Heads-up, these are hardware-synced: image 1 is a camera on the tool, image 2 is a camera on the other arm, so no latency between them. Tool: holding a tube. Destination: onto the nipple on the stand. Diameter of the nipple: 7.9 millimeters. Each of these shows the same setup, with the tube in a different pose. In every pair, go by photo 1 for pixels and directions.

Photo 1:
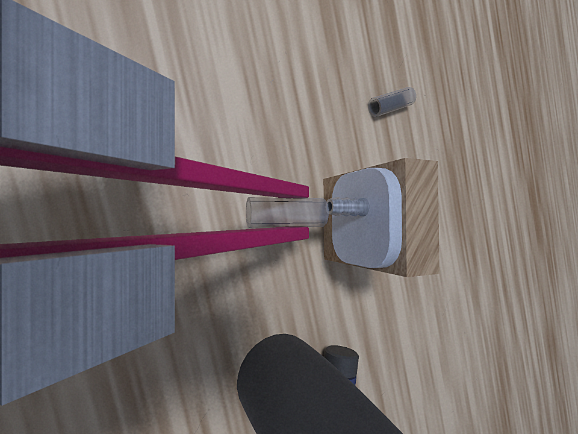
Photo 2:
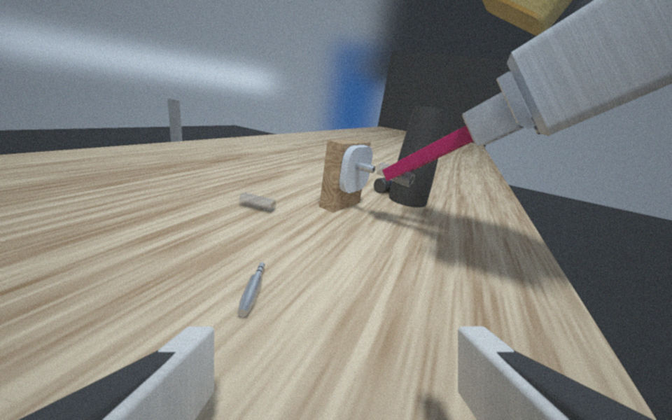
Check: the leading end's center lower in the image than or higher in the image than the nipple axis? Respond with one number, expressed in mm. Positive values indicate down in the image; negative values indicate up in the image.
+2
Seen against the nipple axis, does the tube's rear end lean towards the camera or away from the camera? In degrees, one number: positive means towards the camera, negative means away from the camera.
-5
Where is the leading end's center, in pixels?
[322, 212]
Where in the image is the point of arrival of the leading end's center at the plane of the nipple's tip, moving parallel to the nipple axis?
[332, 212]

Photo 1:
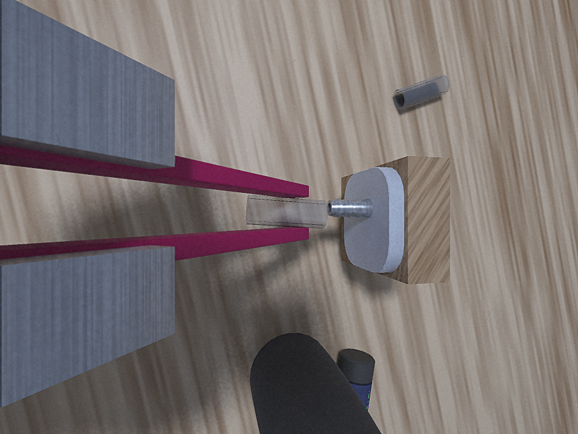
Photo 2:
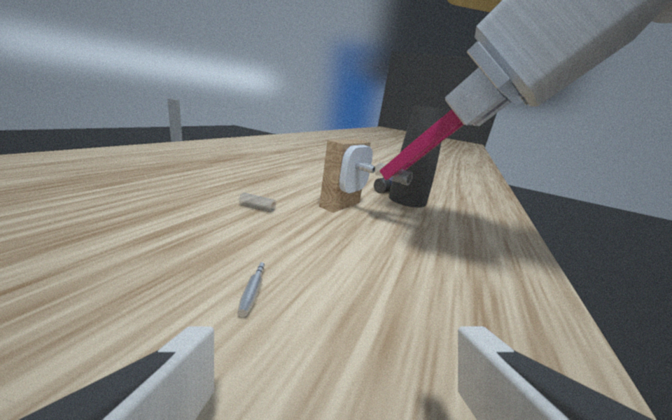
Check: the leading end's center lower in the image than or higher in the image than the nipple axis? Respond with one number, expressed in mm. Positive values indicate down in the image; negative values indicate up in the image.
+3
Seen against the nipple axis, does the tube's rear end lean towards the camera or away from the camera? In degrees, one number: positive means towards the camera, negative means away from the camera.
0
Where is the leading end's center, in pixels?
[323, 214]
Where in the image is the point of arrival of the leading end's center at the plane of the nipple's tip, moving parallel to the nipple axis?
[330, 214]
